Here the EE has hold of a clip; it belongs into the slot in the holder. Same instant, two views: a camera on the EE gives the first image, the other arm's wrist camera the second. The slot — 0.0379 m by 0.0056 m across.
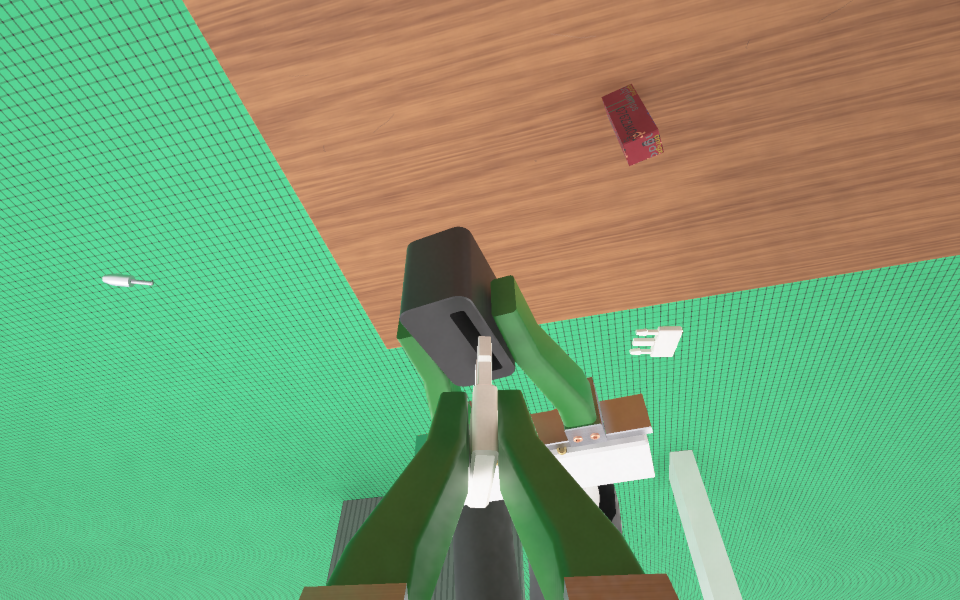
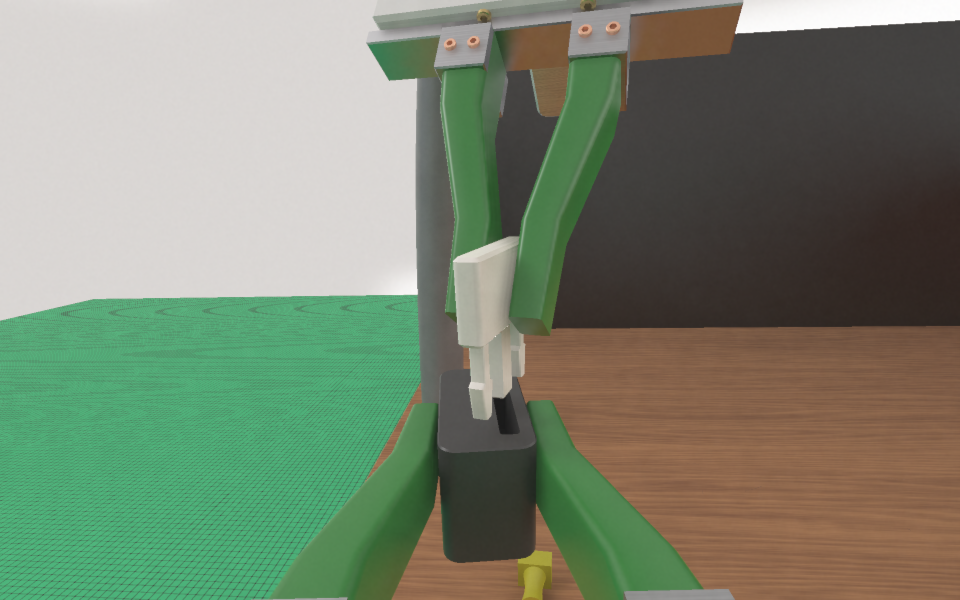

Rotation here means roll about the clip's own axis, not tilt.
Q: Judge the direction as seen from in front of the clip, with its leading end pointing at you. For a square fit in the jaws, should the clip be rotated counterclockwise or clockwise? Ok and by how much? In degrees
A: clockwise, 5.0 degrees
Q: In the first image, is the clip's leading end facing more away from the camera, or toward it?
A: away
